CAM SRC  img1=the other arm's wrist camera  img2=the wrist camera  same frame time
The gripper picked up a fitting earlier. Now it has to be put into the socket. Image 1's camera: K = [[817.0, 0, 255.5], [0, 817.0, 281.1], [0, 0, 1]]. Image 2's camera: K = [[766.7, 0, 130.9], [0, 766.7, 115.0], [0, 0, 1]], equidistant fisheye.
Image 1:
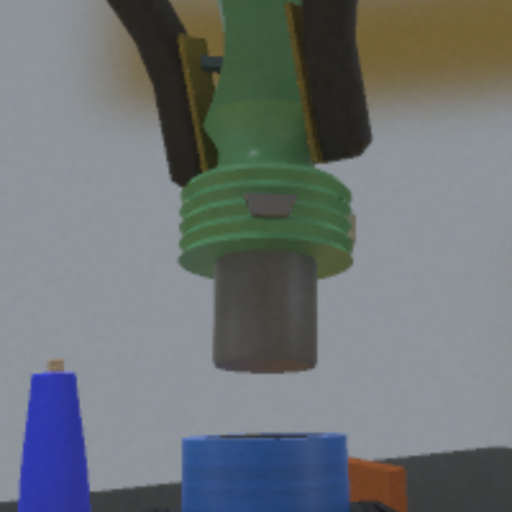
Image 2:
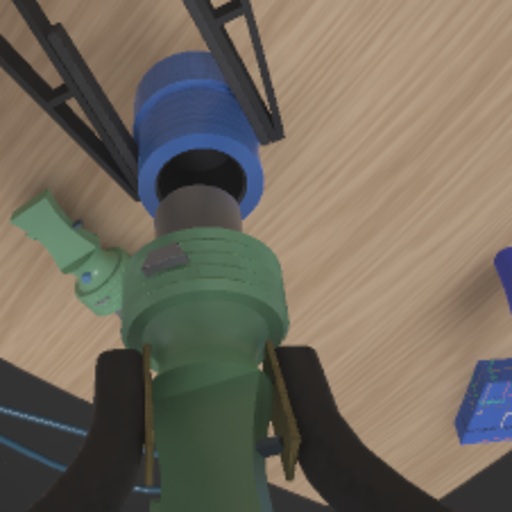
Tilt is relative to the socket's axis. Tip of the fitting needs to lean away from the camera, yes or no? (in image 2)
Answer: Yes
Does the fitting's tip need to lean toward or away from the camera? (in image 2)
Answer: It needs to lean away from the camera.
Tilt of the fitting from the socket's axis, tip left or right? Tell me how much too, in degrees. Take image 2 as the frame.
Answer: left, 0.2 deg
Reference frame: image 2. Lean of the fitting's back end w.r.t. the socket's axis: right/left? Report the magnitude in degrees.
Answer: right, 0.2 deg
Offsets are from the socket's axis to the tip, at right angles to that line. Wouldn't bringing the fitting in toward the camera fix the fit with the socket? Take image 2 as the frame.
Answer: No
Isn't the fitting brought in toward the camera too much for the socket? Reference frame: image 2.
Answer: Yes
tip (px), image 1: (265, 366)
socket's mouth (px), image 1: (263, 436)
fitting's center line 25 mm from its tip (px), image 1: (265, 210)
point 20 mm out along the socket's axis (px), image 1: (260, 305)
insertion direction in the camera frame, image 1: [0.03, 0.99, -0.15]
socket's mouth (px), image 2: (201, 186)
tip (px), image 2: (197, 214)
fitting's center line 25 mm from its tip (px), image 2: (204, 323)
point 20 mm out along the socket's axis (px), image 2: (206, 255)
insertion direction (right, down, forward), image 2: [0.03, -0.54, 0.84]
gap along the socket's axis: 10.4 mm
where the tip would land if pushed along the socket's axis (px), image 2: (195, 180)
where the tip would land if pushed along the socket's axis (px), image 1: (267, 436)
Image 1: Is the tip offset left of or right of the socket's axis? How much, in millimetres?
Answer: right, 0.5 mm
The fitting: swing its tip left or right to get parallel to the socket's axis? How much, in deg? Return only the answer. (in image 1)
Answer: right, 1.8 deg
